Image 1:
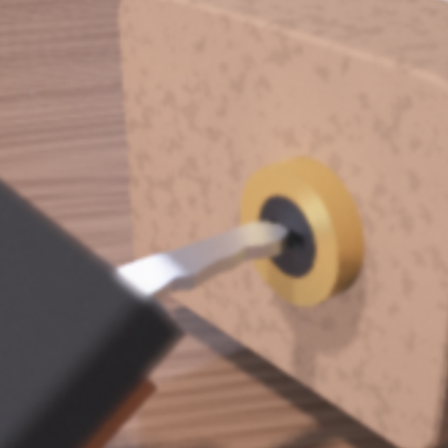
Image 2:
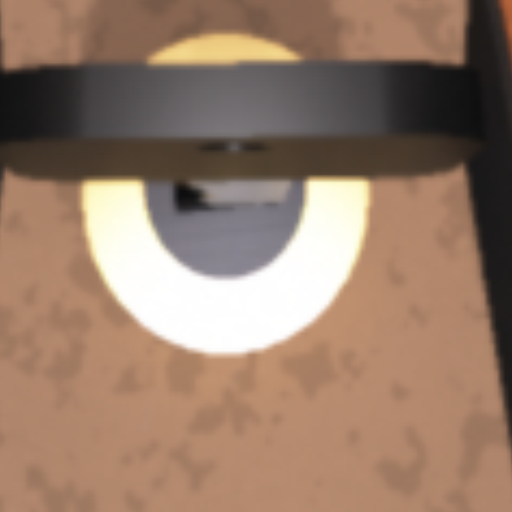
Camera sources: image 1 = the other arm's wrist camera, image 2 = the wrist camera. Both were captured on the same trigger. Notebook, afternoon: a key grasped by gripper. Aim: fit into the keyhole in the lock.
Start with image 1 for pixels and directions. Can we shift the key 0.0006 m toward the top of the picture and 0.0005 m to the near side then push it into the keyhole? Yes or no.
No. That move goes the wrong way. Turn the key 5° counterclockwise, as seen from its back end. Shift the key 0.0006 m toward the bottom of the picture and 0.0005 m to the near side. Then slide it straight in.
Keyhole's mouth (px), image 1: [286, 236]
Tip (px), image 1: [282, 234]
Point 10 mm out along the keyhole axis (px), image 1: [237, 255]
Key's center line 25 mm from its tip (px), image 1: [153, 281]
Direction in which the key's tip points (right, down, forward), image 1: [0.84, -0.31, 0.44]
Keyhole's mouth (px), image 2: [225, 185]
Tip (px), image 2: [234, 186]
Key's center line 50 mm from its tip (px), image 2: [233, 113]
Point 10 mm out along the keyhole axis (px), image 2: [224, 172]
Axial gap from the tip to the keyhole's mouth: 0.0002 m
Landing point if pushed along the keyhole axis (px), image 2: [234, 186]
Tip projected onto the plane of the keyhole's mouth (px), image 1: [283, 234]
